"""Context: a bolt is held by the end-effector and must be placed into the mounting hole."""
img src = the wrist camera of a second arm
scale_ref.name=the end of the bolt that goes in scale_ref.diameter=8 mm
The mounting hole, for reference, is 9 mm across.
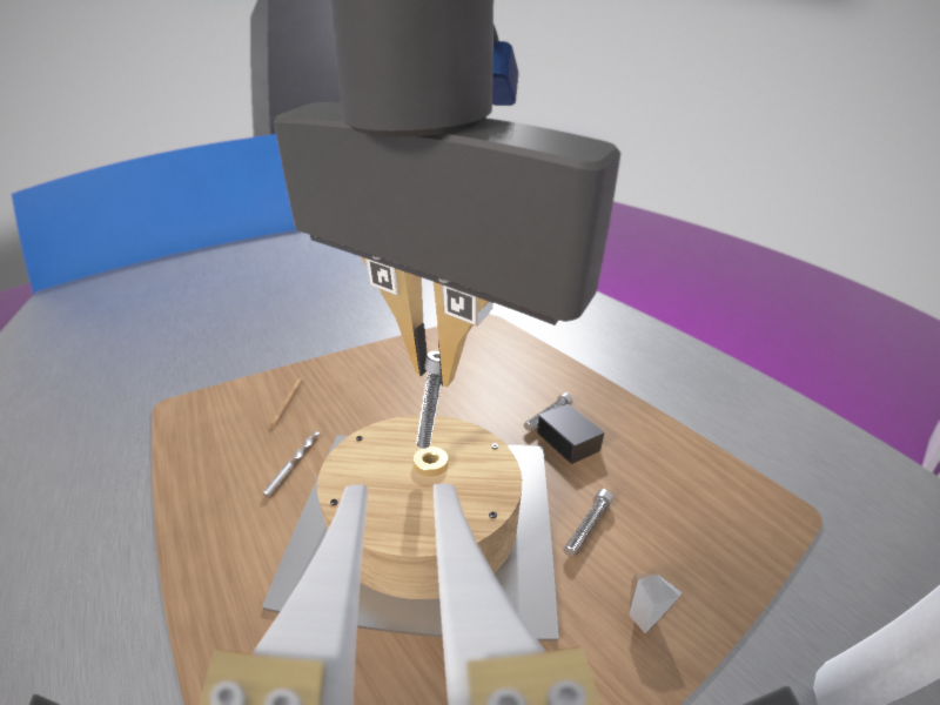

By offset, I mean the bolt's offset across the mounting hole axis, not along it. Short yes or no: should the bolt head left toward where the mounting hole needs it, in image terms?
No
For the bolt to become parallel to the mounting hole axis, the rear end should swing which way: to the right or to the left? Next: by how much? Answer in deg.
Left, 11 degrees
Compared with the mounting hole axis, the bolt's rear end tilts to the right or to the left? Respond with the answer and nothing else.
Right
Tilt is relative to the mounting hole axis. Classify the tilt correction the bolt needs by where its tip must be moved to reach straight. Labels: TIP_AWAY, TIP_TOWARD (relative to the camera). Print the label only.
TIP_AWAY
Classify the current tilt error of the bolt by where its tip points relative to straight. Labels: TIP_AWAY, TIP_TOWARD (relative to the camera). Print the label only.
TIP_TOWARD
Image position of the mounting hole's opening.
(430, 457)
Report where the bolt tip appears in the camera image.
(422, 445)
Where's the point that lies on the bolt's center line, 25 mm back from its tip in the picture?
(429, 408)
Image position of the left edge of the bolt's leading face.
(416, 444)
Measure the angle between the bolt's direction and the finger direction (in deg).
23 degrees
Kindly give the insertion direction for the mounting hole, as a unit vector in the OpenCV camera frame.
[-0.01, 0.88, 0.47]
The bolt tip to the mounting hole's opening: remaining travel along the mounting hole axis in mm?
9.6 mm
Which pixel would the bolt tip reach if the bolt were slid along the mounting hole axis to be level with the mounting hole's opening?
(423, 458)
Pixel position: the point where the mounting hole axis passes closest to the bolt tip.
(429, 444)
